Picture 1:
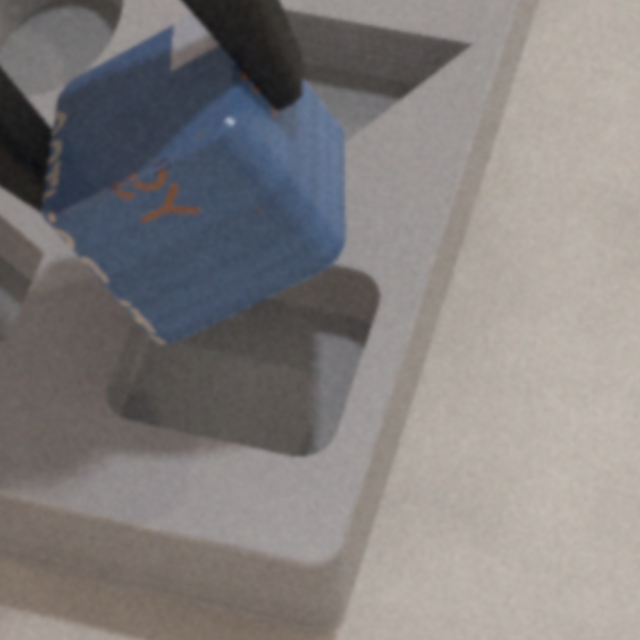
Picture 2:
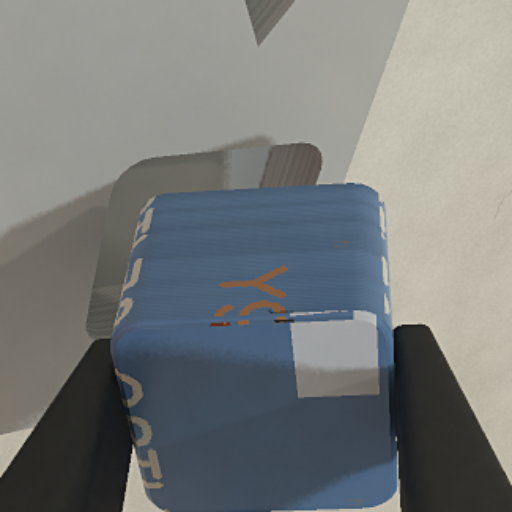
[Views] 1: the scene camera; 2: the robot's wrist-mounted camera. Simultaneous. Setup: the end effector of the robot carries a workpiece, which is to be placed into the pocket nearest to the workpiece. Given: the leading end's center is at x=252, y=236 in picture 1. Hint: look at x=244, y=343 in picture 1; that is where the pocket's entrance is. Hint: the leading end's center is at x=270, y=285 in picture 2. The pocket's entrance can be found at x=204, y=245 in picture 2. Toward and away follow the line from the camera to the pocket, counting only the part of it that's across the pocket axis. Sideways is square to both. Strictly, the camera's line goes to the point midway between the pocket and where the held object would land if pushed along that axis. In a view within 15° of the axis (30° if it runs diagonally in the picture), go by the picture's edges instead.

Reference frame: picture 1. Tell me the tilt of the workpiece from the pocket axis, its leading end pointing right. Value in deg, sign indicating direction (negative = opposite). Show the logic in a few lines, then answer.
Leading end at x=252, y=236
30 mm back along its center line: x=144, y=109
If it were straight, that would be at x=242, y=113
The difference has a component of 98.2 px left
At about 6.6 px/mm, that's 98.2 / 6.6 = 14.9 mm
Its back end leans asin(14.9 / 30) = 30° that way, so its leading end points right
Answer: 30
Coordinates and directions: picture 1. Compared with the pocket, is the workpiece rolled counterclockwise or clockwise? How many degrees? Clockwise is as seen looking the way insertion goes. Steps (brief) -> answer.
Across its leading end, its midline runs from x=163, y=279 to x=343, y=190
Matched to the pocket, that would run from x=170, y=254 to x=338, y=216
So it's rolled about 19° counterclockwise
Answer: counterclockwise, 19°
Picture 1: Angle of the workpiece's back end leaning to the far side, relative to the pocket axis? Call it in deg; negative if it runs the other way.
15
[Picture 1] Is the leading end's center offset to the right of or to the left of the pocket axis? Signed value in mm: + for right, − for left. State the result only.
2.7
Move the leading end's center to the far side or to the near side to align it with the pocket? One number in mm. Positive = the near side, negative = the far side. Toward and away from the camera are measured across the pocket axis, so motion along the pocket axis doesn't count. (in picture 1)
7.2
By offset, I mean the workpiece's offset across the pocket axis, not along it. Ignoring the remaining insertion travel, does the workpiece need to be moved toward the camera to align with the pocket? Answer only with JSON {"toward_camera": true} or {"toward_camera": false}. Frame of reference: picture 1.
{"toward_camera": true}
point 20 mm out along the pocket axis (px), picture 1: x=237, y=269
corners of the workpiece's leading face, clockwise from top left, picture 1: x=168, y=213, x=342, y=124, x=344, y=261, x=158, y=350
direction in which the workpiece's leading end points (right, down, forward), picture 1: [0.56, 0.63, 0.54]
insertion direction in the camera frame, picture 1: [0.06, 0.58, 0.81]
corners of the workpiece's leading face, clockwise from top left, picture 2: x=141, y=196, x=378, y=183, x=385, y=365, x=177, y=374
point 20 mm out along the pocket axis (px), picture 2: x=261, y=325
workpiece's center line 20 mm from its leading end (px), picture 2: x=264, y=370
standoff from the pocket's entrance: 19.1 mm
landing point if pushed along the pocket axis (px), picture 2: x=214, y=209
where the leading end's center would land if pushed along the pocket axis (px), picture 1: x=257, y=306
